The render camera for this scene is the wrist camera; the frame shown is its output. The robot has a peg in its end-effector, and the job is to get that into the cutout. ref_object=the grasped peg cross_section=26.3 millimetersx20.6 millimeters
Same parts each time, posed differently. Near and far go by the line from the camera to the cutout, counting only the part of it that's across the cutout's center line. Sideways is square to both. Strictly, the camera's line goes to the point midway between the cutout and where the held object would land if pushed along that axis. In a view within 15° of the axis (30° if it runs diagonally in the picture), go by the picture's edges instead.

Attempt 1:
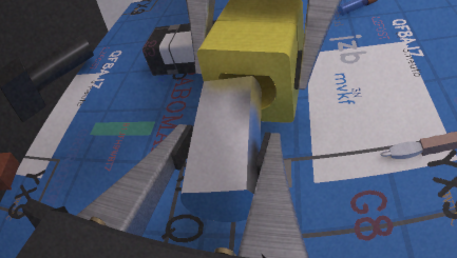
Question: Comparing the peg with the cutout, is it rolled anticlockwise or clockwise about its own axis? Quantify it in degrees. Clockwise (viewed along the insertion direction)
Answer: Anticlockwise, 5°
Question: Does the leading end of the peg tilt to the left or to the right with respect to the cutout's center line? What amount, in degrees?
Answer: Left, 9°
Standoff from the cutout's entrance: 5 mm

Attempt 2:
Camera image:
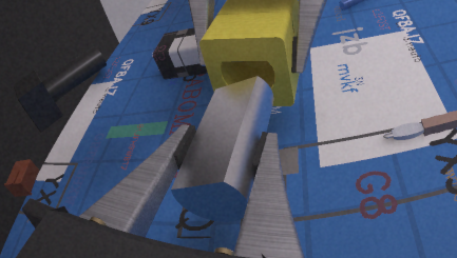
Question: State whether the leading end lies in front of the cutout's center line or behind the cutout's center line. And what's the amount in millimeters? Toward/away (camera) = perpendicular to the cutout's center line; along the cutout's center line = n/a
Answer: In front, 2 mm
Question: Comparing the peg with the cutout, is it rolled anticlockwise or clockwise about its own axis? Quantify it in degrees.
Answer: Anticlockwise, 18°
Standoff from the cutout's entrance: 17 mm

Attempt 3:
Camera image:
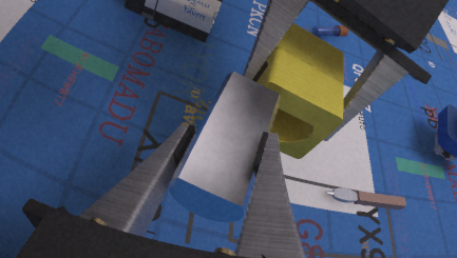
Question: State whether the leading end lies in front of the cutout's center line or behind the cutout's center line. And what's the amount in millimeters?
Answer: In front, 18 mm
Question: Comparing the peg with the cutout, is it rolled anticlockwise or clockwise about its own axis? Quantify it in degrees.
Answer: Anticlockwise, 8°
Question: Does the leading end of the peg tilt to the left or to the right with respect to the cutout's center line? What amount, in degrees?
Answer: Right, 4°
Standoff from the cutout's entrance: 3 mm

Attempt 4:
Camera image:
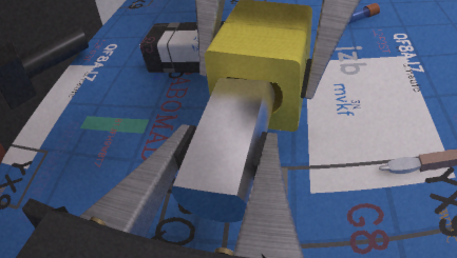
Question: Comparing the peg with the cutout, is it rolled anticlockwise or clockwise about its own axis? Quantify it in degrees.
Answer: Anticlockwise, 4°
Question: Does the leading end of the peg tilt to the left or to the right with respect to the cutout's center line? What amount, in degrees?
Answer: Left, 1°
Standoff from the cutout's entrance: 1 mm

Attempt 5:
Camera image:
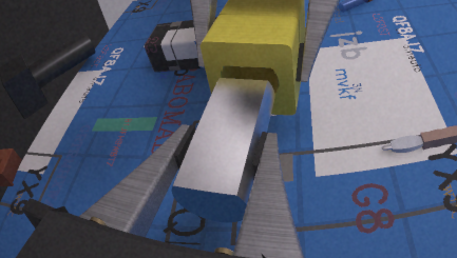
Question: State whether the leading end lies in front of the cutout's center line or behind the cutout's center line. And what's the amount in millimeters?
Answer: 0 mm
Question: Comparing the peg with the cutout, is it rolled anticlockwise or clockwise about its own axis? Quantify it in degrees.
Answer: 0°
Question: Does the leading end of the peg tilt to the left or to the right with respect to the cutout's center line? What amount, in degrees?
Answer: 0°
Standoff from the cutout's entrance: 8 mm

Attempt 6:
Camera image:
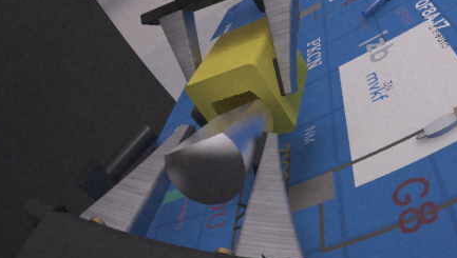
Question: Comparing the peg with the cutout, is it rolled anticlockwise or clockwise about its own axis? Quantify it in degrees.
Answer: Anticlockwise, 1°
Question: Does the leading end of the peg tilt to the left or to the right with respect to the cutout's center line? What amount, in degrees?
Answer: Right, 8°
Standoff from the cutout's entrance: 7 mm

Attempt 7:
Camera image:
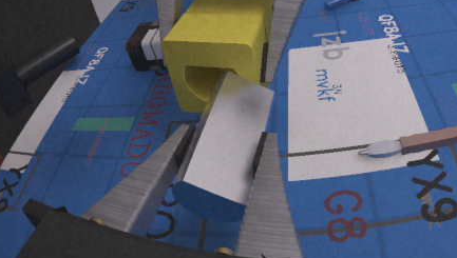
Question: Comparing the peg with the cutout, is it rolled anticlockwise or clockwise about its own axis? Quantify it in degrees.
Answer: Clockwise, 28°
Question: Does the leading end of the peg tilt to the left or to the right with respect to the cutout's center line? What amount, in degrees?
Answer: 0°
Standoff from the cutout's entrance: 0 mm

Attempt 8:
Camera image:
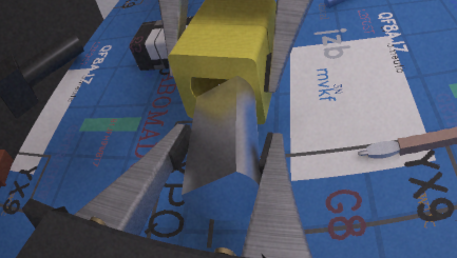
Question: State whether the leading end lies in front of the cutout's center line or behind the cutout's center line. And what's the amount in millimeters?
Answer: In front, 2 mm
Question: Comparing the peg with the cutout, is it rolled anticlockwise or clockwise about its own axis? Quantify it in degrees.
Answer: Anticlockwise, 25°
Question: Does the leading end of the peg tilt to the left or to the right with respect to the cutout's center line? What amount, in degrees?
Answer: Left, 9°
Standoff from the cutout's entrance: 4 mm
